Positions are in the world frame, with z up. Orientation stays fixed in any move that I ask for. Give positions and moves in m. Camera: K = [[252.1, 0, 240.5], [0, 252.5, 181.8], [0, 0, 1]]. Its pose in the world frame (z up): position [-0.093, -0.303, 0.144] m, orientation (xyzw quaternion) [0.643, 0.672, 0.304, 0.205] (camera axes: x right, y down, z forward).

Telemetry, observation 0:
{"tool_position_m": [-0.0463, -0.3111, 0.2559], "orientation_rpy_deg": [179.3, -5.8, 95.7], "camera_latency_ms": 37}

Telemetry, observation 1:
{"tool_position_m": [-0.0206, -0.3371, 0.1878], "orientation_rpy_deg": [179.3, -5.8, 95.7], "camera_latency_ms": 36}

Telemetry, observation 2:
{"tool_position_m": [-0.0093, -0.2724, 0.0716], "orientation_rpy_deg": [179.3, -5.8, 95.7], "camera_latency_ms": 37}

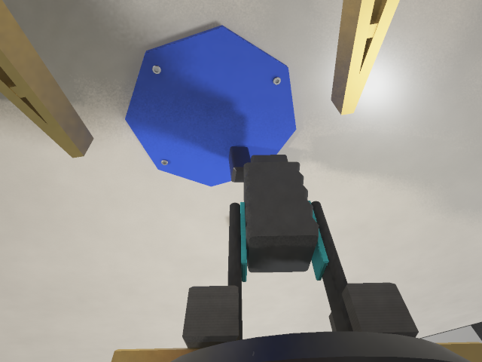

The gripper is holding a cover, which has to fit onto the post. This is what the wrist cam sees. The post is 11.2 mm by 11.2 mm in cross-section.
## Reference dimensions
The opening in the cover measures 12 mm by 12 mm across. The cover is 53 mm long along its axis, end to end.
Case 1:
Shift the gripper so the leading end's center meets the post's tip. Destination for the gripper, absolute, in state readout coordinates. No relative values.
[-0.0024, -0.2854, 0.0705]
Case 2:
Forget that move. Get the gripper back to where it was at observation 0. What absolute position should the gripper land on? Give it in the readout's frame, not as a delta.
[-0.0463, -0.3111, 0.2559]
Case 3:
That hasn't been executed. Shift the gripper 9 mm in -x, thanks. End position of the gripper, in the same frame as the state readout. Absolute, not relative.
[-0.0183, -0.2724, 0.0716]
